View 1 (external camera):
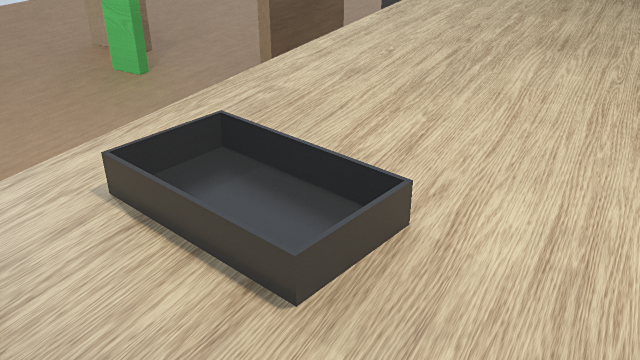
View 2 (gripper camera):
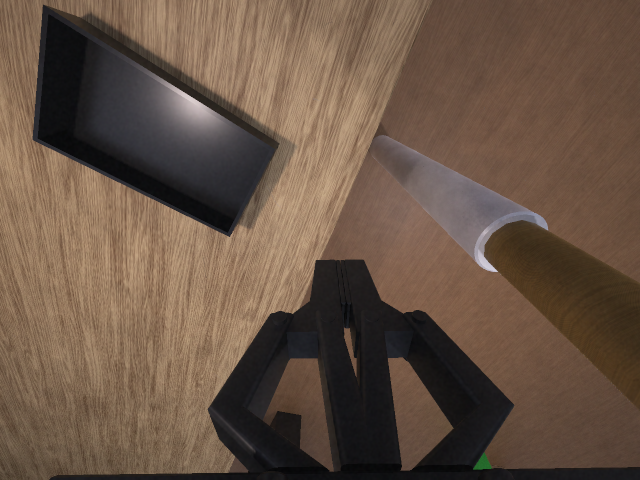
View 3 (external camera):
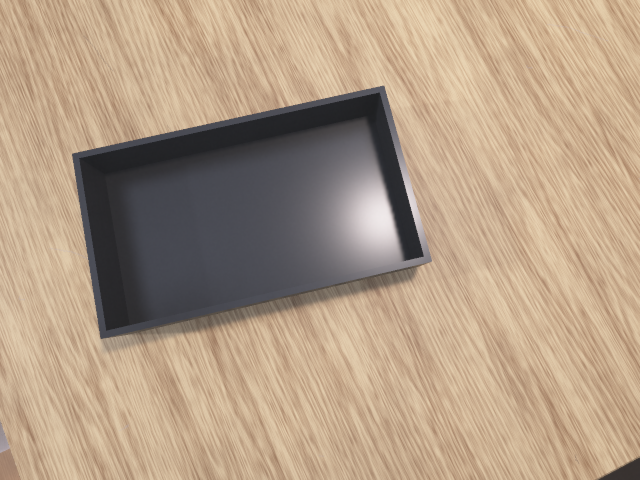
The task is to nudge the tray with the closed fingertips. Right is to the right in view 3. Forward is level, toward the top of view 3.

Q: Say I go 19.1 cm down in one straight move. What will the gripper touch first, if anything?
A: Nothing
